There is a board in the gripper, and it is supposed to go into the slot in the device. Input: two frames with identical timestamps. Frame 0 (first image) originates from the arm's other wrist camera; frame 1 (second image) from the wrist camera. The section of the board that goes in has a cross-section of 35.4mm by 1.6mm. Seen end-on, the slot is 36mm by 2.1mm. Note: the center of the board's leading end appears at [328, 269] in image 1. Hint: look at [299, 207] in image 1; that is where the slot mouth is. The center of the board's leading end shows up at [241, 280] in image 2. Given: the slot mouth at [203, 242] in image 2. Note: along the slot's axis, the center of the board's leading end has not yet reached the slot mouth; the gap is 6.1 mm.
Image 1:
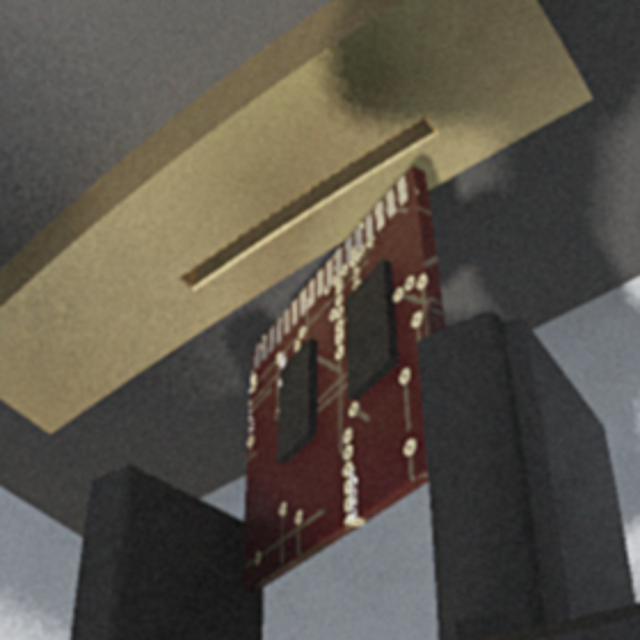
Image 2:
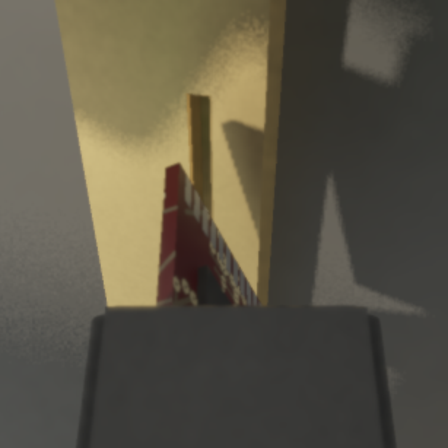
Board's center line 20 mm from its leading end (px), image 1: [328, 418]
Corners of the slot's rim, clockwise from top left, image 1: [181, 278], [424, 119], [435, 133], [193, 288]
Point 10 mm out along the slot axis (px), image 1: [298, 255]
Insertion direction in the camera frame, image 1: [-0.01, -0.76, 0.65]
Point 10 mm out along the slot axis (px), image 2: [187, 295]
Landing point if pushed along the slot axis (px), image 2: [248, 248]
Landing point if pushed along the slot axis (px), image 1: [327, 240]
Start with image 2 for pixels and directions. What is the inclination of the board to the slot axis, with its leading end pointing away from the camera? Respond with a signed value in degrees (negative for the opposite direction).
-5.3
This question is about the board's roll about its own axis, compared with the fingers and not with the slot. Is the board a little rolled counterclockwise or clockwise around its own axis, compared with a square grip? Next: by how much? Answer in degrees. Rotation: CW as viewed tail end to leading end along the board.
23.0° counterclockwise
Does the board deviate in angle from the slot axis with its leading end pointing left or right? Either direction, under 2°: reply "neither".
Left
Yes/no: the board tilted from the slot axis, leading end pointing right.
No
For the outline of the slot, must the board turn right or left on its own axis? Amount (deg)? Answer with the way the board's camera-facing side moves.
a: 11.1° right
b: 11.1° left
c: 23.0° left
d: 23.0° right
d
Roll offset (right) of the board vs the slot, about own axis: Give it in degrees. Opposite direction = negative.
-23.0
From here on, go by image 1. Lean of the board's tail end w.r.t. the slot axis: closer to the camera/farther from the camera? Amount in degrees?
11.5° farther
